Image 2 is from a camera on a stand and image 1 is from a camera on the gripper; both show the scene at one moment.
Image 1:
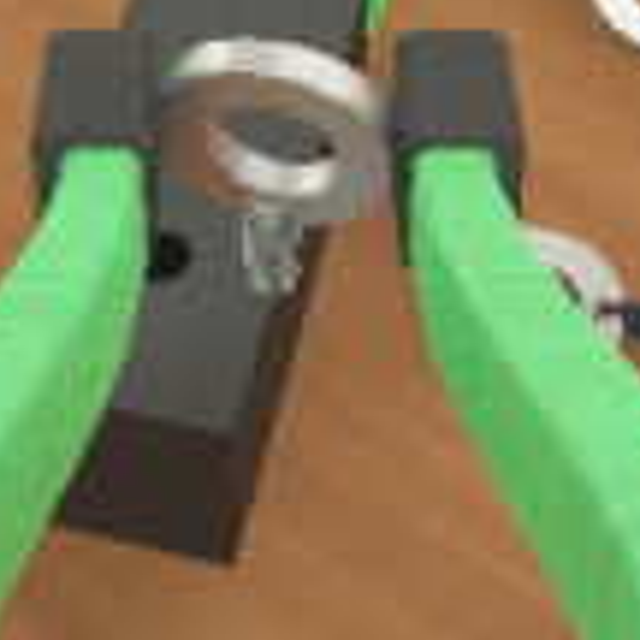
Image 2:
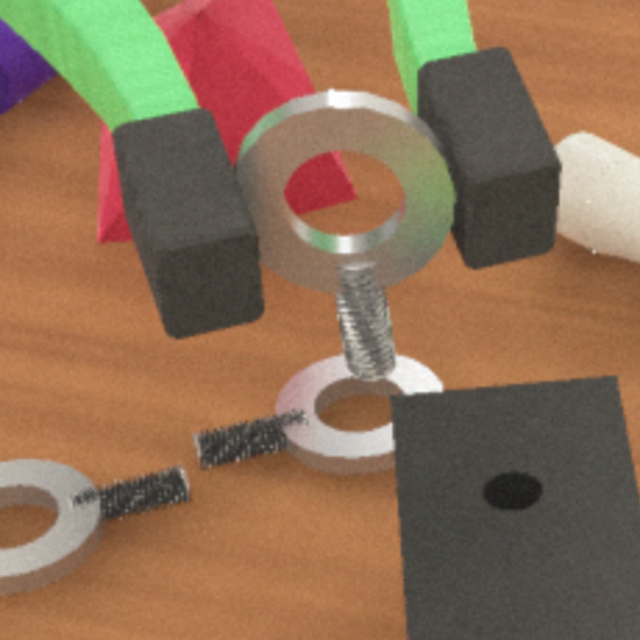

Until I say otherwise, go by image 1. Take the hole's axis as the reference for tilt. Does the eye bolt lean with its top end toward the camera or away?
toward
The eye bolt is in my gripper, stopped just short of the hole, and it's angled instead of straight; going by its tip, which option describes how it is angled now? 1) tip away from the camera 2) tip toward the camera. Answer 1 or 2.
1
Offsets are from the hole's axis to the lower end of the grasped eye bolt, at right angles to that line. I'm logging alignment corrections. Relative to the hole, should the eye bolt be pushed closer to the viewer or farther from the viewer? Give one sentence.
It should be pushed farther from the viewer.
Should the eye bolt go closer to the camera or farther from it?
Farther
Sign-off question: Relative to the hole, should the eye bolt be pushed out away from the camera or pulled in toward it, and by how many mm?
Out away from the camera, 10.4 mm
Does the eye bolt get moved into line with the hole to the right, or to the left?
left
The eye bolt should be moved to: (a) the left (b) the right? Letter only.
a
